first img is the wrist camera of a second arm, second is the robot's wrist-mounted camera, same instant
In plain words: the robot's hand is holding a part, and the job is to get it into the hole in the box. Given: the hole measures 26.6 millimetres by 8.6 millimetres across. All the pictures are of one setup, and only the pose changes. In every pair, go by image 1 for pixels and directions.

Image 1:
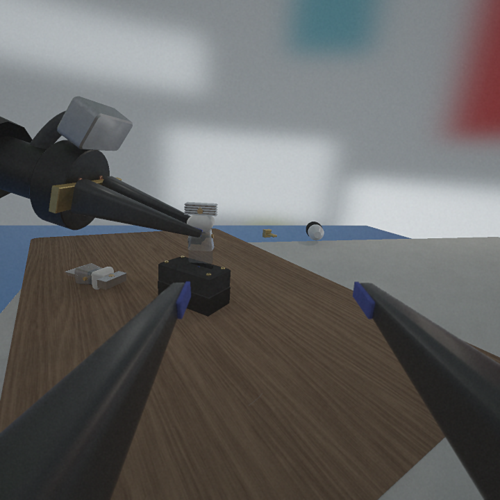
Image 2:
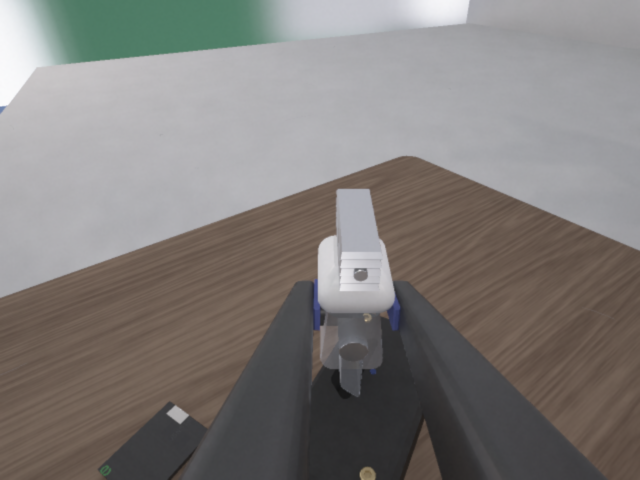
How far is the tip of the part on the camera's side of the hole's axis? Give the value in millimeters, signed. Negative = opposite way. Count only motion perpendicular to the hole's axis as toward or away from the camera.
-2
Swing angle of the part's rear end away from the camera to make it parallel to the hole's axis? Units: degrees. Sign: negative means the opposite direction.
+1
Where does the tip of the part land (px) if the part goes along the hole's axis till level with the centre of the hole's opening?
(201, 264)
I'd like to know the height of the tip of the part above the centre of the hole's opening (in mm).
2 mm

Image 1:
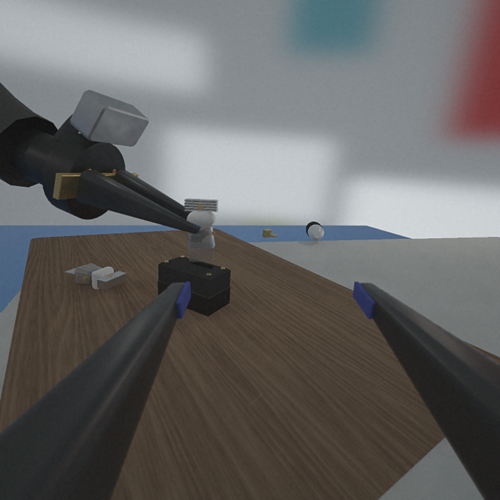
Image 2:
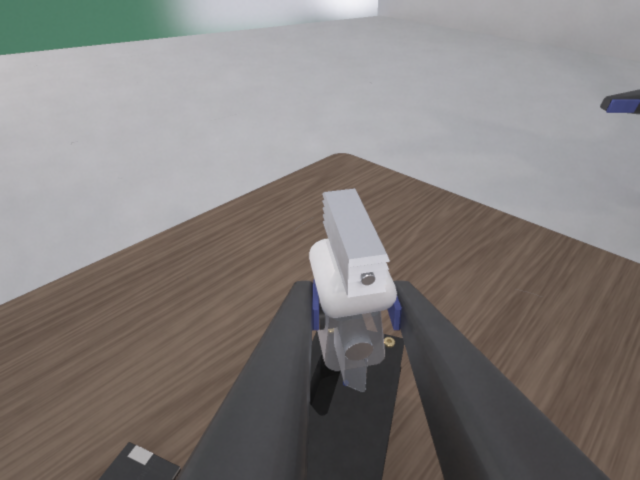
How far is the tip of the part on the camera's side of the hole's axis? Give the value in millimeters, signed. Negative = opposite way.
+7
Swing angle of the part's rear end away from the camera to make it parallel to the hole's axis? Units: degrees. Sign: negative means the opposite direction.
-2
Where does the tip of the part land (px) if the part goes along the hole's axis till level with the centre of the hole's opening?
(201, 267)
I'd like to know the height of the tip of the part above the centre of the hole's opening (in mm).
7 mm

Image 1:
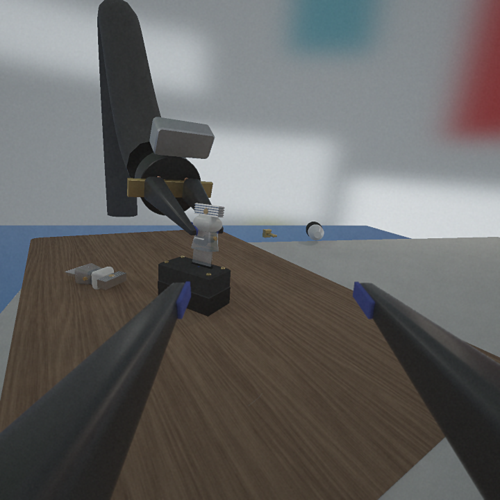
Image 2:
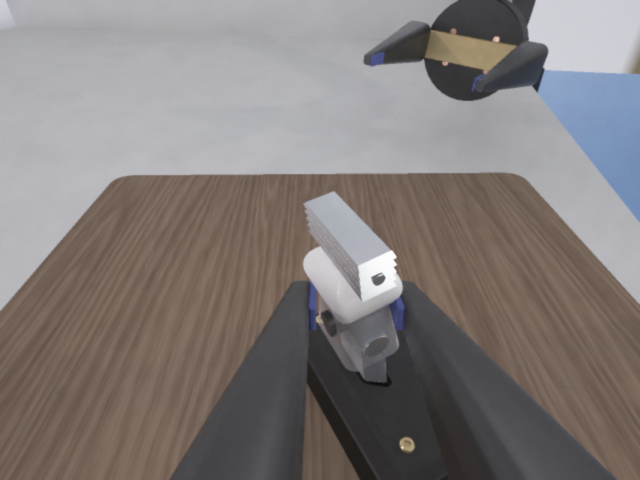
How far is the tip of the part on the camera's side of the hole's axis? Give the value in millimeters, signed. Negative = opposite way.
-1
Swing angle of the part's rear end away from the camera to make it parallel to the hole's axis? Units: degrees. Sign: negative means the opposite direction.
-8
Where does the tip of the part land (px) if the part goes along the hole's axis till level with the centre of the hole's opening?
(203, 264)
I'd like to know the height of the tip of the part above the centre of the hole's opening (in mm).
1 mm

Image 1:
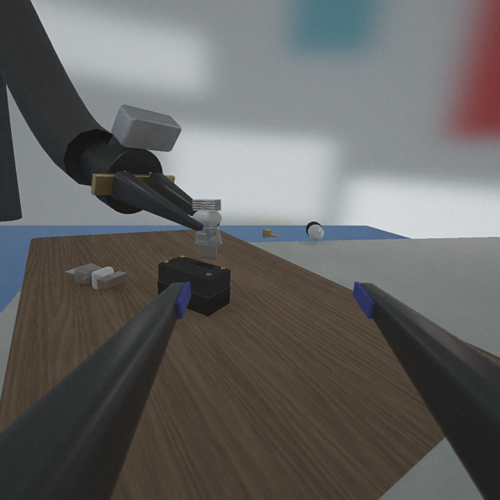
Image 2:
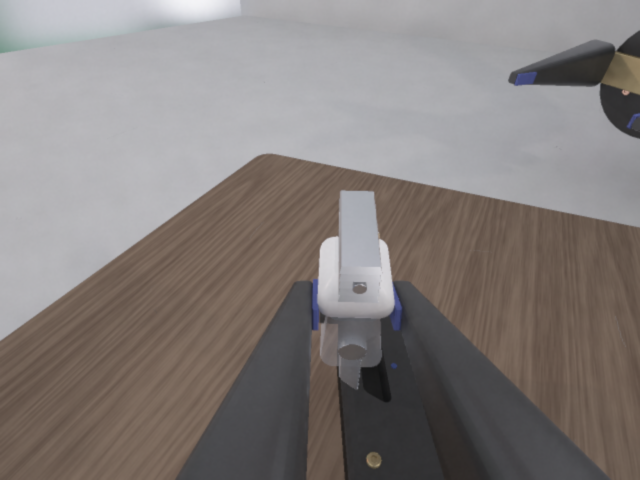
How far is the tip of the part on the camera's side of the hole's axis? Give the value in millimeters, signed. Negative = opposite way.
-7
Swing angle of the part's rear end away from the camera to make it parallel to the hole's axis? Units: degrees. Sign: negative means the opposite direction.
-4
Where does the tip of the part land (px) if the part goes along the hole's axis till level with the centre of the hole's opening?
(208, 263)
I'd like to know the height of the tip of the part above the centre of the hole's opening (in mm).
5 mm

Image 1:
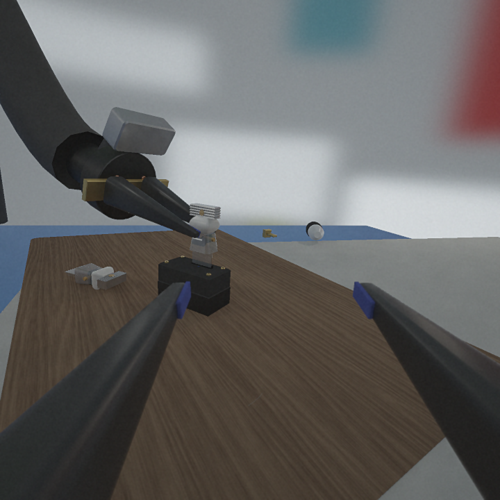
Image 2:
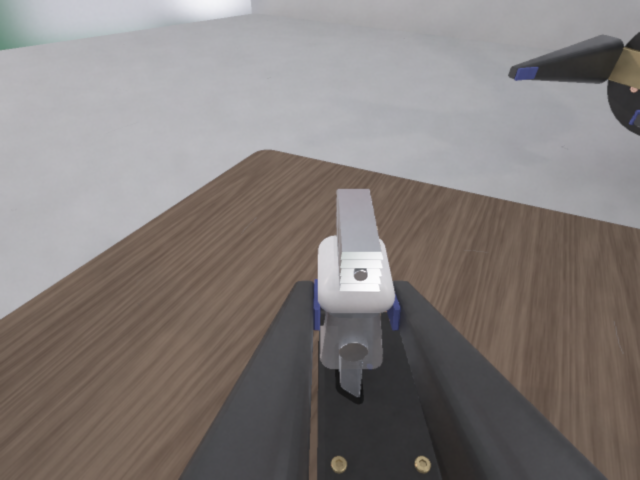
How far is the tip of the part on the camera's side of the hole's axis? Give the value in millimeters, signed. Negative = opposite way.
0
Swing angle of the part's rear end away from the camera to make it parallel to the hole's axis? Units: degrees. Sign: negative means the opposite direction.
0
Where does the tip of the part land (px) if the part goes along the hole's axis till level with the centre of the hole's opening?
(203, 265)
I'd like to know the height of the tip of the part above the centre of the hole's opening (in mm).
1 mm

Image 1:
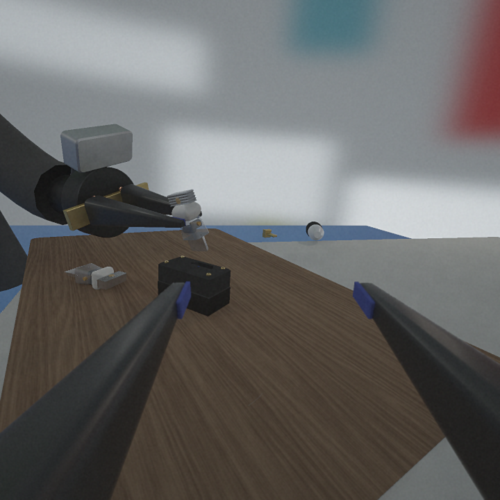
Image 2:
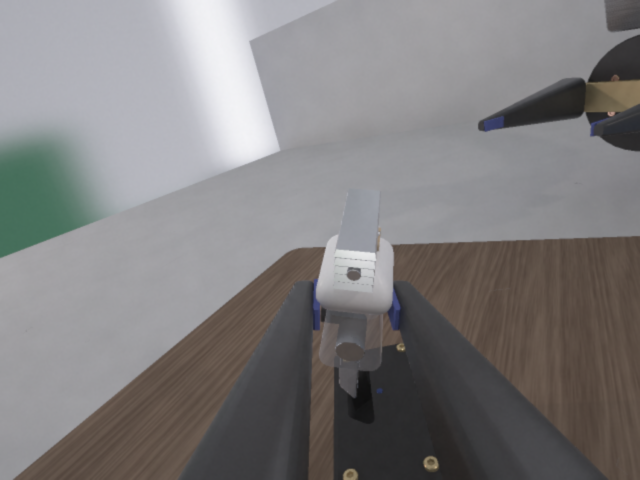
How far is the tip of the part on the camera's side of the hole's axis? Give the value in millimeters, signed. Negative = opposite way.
-2
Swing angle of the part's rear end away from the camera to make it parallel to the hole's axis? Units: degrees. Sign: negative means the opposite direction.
+2
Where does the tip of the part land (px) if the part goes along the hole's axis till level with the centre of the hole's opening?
(200, 264)
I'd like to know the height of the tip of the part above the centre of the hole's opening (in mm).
15 mm
